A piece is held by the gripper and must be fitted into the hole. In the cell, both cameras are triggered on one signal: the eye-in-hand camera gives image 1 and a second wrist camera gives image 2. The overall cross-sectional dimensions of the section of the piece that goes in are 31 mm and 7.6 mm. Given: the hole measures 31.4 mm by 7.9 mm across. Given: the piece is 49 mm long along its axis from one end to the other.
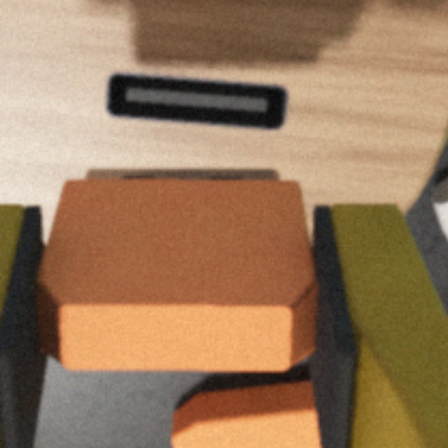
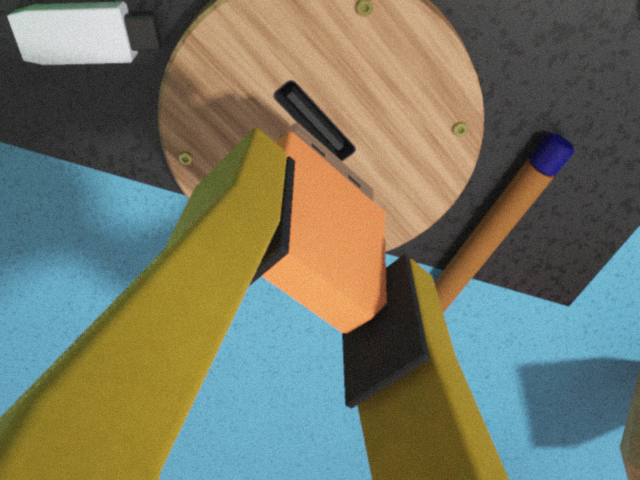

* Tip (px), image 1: (183,190)
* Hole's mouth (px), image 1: (196,101)
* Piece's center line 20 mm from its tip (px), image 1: (180,241)
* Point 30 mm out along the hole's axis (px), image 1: (196,173)
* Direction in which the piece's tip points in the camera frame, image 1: [0.01, -0.44, 0.90]
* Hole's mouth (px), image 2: (315,123)
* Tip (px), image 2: (327,164)
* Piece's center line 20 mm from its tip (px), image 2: (322,209)
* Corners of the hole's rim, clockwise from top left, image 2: (272,95), (291,79), (356,149), (337,163)
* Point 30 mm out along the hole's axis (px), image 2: (311,174)
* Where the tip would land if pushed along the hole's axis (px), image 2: (329,119)
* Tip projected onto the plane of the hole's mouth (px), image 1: (185,123)
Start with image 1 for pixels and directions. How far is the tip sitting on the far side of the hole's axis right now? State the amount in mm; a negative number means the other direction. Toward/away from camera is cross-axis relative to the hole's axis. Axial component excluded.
4.2
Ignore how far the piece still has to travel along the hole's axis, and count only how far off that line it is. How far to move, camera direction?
4.2 mm toward the camera.
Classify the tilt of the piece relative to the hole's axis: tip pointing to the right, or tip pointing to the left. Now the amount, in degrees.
0°
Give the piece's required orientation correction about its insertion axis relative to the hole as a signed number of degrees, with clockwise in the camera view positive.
5°
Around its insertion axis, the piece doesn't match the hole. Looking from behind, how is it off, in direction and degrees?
Counter-clockwise by 5°
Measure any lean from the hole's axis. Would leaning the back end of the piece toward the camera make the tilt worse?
Yes
